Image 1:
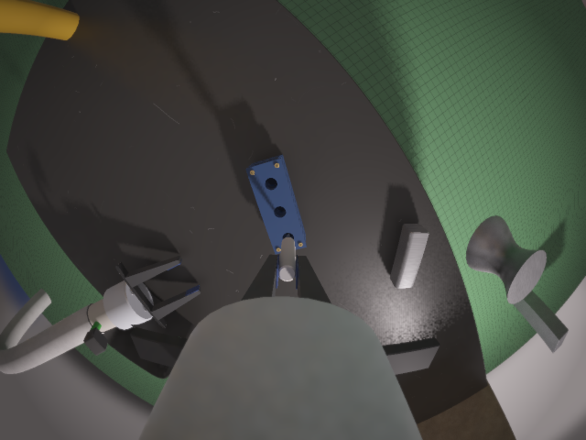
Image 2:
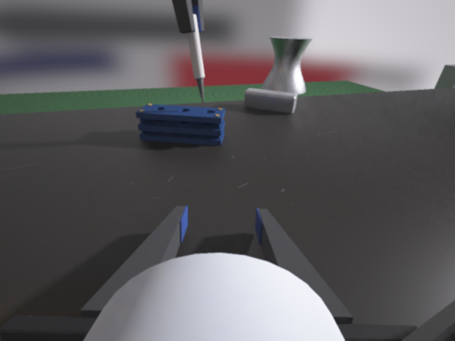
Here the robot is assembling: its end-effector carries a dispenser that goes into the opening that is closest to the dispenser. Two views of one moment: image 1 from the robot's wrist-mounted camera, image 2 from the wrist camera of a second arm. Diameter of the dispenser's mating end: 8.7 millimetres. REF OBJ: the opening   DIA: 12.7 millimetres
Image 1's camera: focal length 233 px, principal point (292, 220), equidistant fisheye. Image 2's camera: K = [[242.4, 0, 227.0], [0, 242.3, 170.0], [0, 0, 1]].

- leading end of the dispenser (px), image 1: (288, 234)
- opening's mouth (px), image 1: (288, 238)
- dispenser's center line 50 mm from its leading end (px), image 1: (287, 252)
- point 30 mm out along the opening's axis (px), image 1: (287, 251)
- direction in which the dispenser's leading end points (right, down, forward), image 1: [-0.01, -0.24, 0.97]
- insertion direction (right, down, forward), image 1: [0.01, -0.39, 0.92]
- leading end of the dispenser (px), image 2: (203, 102)
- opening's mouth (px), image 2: (210, 111)
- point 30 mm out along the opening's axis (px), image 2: (209, 86)
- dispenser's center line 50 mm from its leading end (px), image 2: (196, 57)
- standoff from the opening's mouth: 1.0 cm
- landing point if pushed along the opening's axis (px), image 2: (203, 110)
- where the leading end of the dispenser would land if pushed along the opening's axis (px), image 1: (288, 230)
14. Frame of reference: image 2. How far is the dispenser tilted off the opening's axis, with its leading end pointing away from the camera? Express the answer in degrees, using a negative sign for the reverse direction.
-4.9
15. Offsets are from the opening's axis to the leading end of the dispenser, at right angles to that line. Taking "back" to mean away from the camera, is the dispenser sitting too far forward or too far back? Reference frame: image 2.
too far back
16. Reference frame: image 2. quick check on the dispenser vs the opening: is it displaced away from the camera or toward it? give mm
away from the camera, 5 mm
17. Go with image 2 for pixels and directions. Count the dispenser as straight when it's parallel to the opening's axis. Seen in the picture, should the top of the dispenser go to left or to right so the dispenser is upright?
right
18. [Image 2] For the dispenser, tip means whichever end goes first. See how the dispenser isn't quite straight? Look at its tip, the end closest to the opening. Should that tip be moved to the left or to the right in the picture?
Left
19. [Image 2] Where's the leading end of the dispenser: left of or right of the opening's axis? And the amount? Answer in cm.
left, 0.8 cm
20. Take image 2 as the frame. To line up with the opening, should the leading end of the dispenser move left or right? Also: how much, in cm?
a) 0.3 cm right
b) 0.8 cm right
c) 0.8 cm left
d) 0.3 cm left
b
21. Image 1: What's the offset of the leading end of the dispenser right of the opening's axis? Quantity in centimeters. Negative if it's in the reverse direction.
0.0
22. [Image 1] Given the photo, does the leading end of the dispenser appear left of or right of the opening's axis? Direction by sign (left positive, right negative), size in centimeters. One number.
0.0
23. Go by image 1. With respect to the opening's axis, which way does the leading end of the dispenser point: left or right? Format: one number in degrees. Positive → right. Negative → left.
-0.6
